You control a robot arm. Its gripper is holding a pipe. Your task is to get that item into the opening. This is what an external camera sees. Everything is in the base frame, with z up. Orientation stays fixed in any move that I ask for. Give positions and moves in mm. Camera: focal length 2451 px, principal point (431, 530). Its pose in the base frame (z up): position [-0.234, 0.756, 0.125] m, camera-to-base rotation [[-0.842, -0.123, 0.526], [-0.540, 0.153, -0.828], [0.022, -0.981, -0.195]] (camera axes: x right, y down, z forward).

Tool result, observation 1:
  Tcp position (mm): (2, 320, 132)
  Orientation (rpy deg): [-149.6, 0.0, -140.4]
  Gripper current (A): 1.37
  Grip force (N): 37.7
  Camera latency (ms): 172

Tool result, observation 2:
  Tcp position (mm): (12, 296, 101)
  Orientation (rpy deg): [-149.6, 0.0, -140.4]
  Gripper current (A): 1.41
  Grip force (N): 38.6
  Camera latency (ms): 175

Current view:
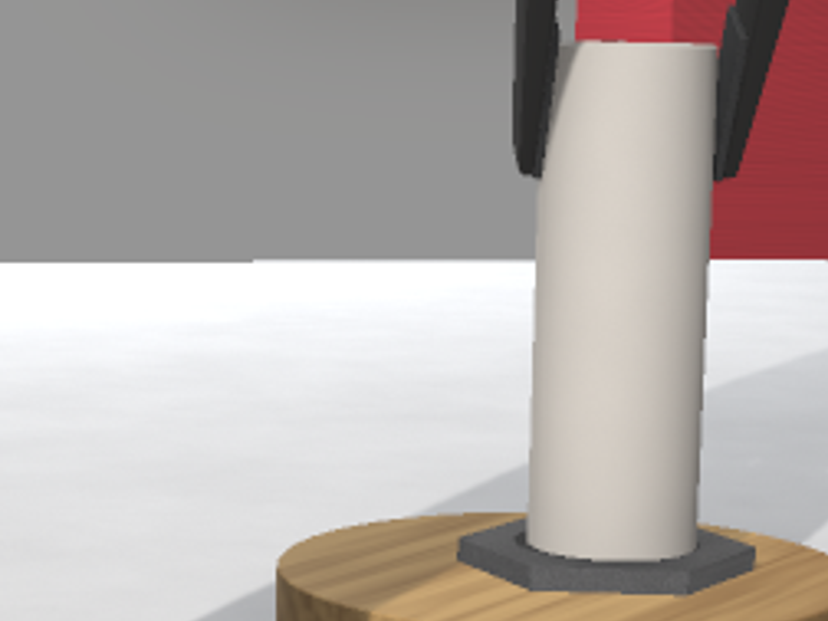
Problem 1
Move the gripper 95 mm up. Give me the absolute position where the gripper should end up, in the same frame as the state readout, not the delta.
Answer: (12, 296, 196)

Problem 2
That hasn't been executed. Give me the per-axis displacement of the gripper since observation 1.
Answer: (10, -24, -31)

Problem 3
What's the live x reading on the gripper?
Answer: 12
